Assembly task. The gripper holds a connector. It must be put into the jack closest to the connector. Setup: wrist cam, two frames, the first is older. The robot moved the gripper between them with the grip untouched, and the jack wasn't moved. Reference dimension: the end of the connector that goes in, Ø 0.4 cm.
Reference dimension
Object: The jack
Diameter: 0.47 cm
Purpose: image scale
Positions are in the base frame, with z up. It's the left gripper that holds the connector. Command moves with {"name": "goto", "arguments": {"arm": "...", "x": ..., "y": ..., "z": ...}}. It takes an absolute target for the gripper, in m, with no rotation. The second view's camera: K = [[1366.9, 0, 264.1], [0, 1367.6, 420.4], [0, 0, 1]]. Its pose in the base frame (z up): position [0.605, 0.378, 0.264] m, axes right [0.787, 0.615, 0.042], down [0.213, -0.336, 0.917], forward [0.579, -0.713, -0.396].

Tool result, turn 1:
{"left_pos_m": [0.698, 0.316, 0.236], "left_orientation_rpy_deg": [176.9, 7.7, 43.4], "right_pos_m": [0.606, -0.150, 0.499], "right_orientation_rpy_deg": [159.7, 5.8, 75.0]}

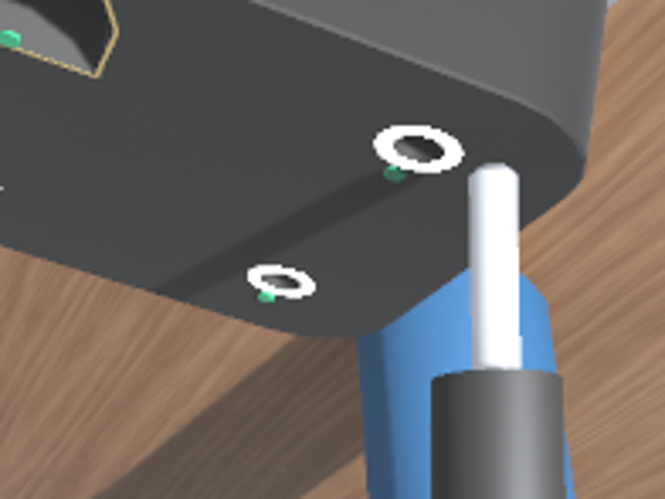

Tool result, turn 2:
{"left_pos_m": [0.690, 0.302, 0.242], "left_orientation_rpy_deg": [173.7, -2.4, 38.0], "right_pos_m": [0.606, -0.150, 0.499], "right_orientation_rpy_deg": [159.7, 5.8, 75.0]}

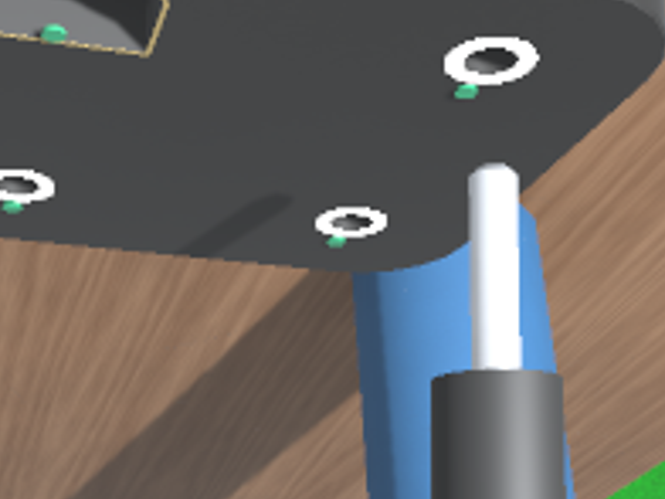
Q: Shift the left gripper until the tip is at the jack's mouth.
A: {"name": "goto", "arguments": {"arm": "left", "x": 0.689, "y": 0.304, "z": 0.233}}

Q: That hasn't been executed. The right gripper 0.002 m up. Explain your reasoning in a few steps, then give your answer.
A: Now at [0.606, -0.150, 0.499]
Move by [0.000, 0.000, 0.002]
x: 0.606 + 0.000 = 0.606
y: -0.150 + 0.000 = -0.150
z: 0.499 + 0.002 = 0.501
Answer: {"name": "goto", "arguments": {"arm": "right", "x": 0.606, "y": -0.150, "z": 0.501}}

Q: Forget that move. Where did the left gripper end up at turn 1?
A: [0.698, 0.316, 0.236]
